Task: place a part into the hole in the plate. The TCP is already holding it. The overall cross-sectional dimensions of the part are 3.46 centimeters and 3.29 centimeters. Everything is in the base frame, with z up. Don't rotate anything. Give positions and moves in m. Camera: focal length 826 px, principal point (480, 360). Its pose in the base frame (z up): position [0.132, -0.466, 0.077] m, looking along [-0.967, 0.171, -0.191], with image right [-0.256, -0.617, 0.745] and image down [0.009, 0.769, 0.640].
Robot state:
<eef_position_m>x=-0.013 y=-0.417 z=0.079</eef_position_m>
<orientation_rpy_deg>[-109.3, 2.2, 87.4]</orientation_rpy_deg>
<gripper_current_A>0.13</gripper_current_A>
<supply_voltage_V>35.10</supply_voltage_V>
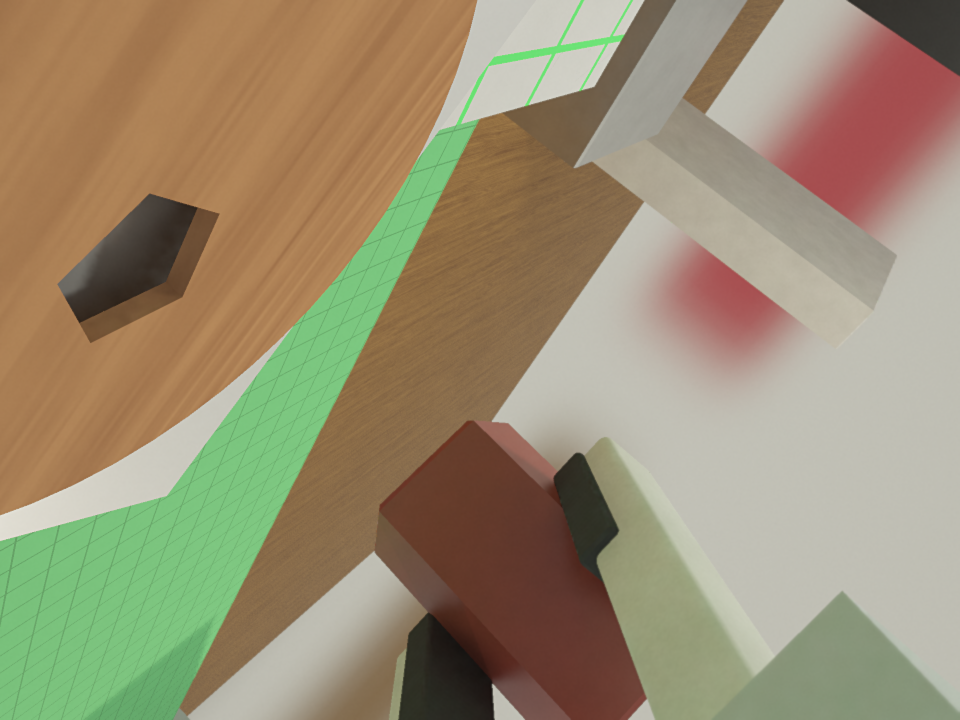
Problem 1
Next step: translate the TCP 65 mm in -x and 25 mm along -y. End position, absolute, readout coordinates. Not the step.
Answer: x=-0.078 y=-0.442 z=0.079
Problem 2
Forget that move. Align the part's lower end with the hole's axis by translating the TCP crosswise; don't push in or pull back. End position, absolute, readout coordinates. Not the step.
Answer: x=-0.009 y=-0.410 z=0.079
